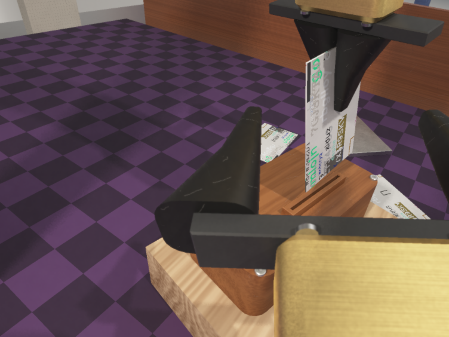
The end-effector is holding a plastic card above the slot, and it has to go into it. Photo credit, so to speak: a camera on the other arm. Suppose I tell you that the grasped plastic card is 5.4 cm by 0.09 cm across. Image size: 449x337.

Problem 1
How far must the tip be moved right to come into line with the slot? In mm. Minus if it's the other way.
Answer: -5
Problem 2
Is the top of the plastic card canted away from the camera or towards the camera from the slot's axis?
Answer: Towards
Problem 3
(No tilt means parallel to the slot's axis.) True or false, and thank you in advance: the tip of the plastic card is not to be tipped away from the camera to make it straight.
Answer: True
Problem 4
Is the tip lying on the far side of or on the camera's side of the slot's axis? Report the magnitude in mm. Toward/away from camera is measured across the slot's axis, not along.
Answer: Far side, 8 mm
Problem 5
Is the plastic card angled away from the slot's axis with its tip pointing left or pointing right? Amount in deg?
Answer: Right, 9°
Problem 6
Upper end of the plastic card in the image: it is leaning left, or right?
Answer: left
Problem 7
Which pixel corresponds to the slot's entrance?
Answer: (316, 190)
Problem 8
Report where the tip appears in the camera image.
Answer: (330, 170)
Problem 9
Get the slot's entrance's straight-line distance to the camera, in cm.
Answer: 22.7 cm
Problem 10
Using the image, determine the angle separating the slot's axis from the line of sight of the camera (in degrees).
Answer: 51°
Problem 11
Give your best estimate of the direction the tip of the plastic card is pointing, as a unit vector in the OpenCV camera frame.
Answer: [0.10, 0.78, 0.62]
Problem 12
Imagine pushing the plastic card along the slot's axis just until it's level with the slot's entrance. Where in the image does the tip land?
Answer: (325, 185)
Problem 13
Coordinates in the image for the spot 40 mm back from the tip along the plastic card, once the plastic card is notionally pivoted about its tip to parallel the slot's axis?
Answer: (345, 119)
